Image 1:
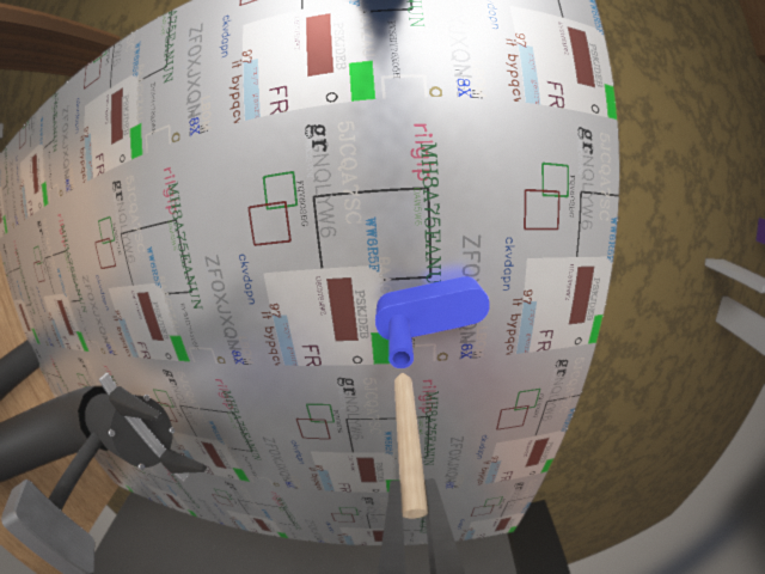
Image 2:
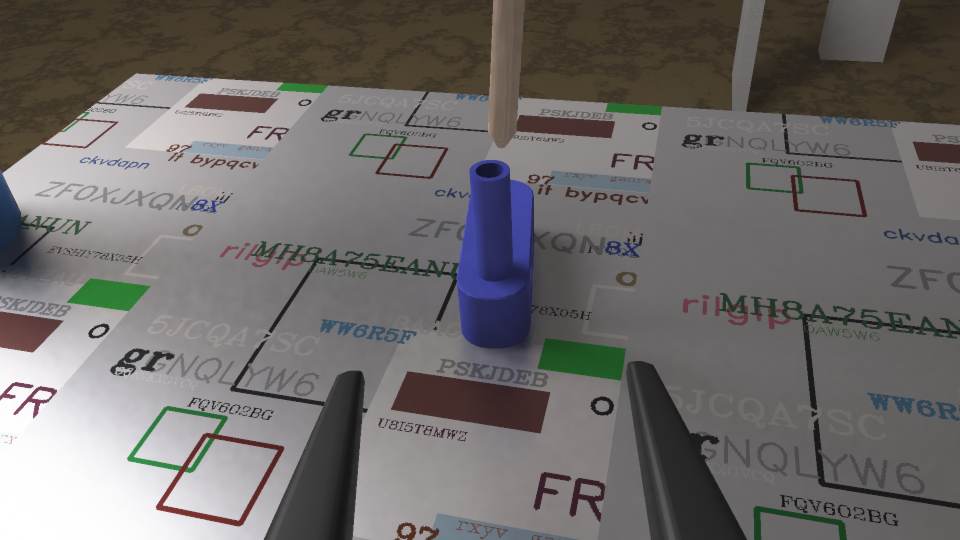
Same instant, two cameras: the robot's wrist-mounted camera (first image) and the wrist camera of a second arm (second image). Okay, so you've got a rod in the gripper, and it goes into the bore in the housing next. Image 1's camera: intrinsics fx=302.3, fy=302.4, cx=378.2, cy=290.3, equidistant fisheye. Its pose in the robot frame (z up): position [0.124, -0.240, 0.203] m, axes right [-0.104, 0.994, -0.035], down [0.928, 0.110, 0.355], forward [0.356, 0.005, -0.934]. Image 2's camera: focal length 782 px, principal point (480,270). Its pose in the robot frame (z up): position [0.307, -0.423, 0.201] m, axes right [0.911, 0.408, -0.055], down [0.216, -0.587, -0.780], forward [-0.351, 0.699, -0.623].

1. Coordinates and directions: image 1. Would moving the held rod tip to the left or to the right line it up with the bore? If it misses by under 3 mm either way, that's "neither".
neither
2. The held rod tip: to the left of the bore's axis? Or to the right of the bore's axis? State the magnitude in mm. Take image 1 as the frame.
Right, 0.1 mm
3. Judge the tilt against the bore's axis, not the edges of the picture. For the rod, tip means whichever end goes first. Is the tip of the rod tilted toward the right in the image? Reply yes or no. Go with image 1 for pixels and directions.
no
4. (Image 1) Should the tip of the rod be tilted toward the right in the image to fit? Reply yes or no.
yes
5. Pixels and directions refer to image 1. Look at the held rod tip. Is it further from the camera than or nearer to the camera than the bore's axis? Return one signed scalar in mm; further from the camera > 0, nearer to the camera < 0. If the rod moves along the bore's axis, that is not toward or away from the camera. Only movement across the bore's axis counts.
4.3
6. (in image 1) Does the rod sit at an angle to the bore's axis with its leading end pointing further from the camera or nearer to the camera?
Nearer
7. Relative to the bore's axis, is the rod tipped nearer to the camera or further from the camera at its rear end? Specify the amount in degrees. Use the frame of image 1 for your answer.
Further, 4.6 deg
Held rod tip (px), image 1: (402,375)
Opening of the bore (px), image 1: (401,358)
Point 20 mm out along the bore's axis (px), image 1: (402,381)
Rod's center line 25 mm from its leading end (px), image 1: (405,410)
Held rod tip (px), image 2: (501,146)
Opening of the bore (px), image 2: (489,170)
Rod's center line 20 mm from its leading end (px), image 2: (504,87)
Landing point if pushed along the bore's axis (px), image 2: (502,171)
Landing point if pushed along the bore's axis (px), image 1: (401,365)
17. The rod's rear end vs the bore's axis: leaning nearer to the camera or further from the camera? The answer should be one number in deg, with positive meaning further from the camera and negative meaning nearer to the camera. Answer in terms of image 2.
0.4
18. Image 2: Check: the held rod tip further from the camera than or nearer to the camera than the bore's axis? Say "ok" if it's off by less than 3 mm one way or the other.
ok
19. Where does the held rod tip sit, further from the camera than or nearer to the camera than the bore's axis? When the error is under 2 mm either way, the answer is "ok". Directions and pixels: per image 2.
ok
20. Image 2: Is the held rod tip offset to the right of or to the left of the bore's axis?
Right
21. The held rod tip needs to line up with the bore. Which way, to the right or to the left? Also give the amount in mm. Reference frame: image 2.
Left, 4.2 mm
